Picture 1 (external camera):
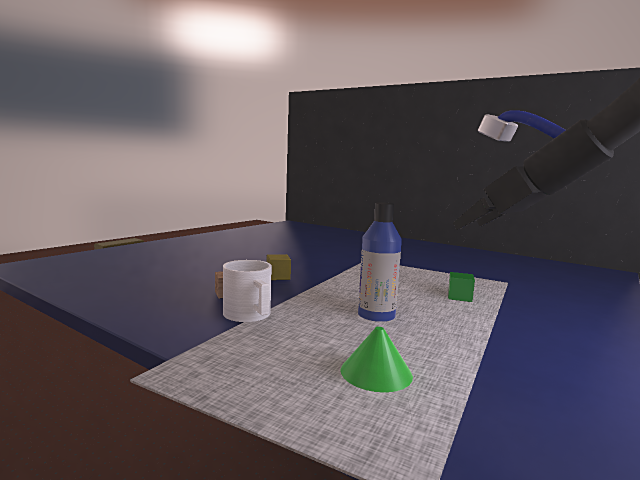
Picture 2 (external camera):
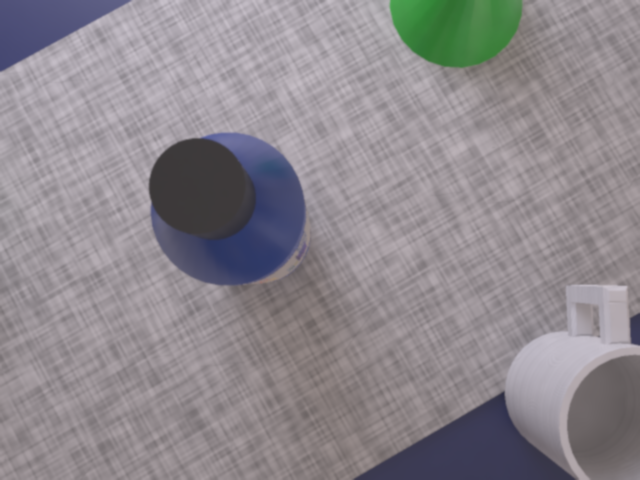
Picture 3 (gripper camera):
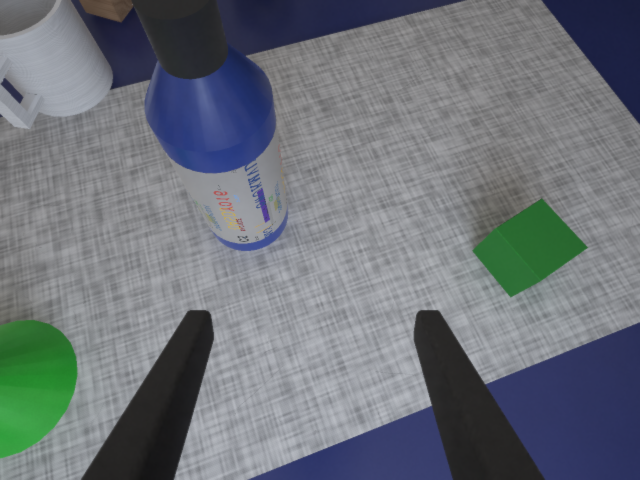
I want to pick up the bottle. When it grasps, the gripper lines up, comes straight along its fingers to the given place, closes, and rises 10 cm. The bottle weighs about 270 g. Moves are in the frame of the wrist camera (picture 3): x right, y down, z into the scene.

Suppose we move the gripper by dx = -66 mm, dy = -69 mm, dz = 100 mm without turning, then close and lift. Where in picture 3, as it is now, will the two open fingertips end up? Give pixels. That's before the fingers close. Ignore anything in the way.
[137, 155] and [246, 155]

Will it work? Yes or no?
No
